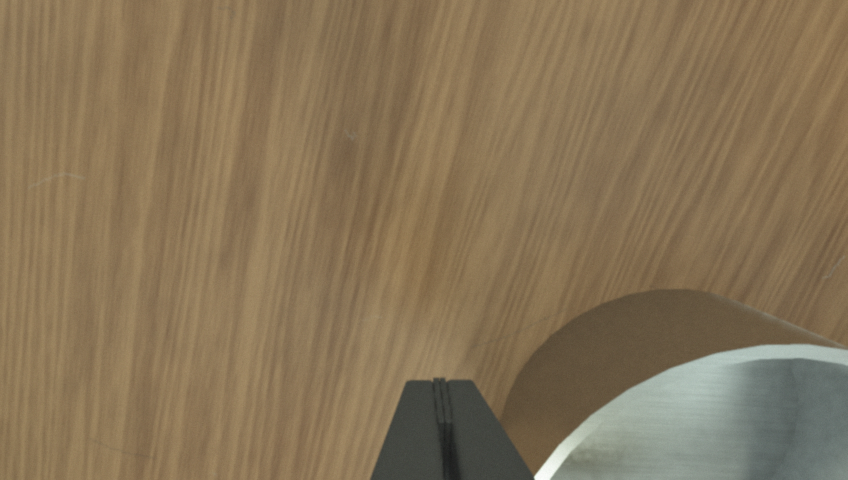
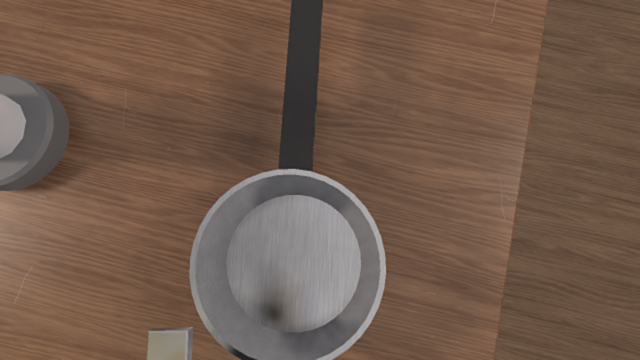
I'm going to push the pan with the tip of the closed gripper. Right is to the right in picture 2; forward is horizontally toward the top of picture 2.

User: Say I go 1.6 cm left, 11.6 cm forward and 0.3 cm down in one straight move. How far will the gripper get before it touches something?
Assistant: About 1.5 cm
